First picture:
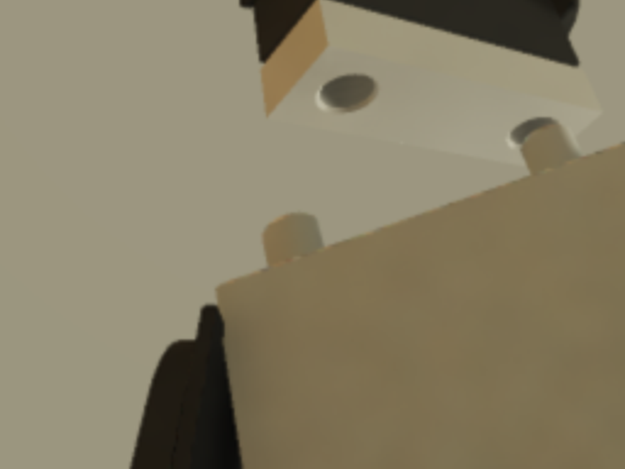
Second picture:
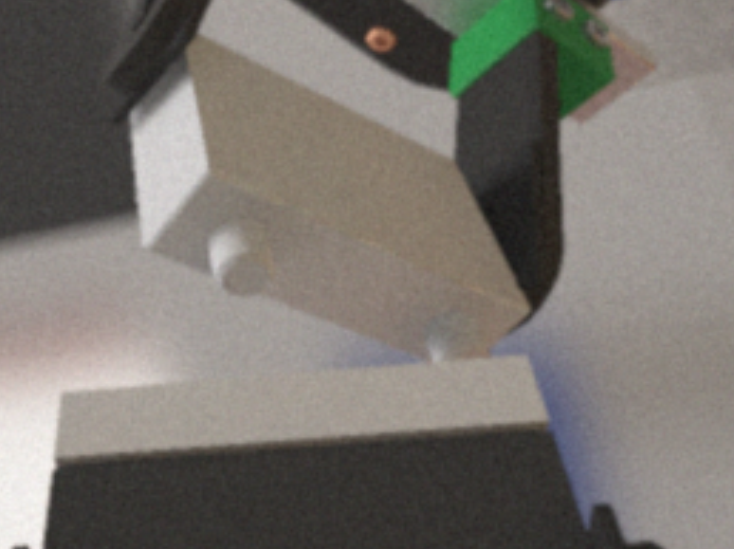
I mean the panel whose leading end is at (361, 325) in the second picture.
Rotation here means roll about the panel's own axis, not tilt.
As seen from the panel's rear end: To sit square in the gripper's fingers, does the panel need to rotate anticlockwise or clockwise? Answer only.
anticlockwise
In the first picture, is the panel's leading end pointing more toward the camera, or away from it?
away
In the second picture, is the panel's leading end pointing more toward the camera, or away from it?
toward
